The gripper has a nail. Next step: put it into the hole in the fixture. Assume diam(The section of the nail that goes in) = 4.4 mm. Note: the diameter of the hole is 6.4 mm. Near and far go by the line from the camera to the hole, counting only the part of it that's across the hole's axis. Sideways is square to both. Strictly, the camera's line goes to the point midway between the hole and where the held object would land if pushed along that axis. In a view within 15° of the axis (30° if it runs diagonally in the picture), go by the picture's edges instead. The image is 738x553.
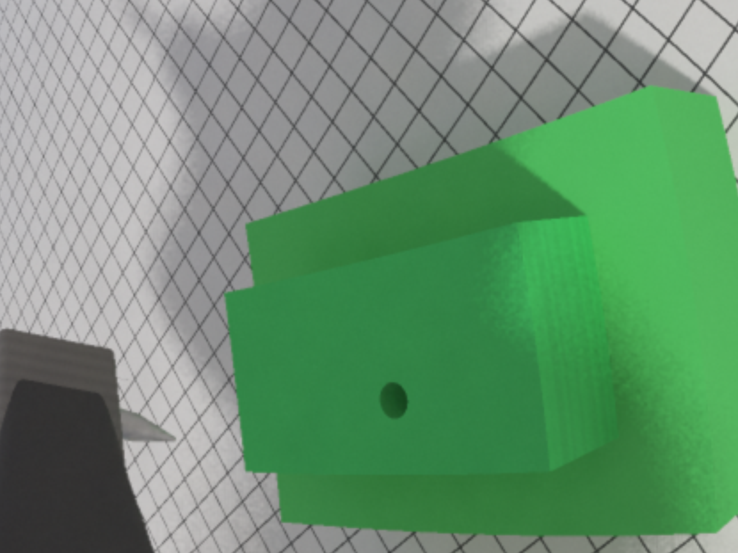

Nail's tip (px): [175, 439]
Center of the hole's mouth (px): [393, 400]
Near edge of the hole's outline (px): [407, 397]
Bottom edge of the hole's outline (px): [397, 418]
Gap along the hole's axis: 41 mm
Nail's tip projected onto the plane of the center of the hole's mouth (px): [361, 399]
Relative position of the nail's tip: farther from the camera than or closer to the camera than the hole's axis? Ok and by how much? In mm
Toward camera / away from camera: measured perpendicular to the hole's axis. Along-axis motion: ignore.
8 mm farther
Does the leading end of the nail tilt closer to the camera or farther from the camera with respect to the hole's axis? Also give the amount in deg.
20.7 deg closer
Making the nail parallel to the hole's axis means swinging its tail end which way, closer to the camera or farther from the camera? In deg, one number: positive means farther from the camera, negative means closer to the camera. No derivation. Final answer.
-20.7
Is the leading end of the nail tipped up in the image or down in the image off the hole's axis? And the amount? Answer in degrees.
26.8 deg down
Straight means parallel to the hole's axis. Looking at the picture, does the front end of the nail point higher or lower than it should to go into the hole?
lower
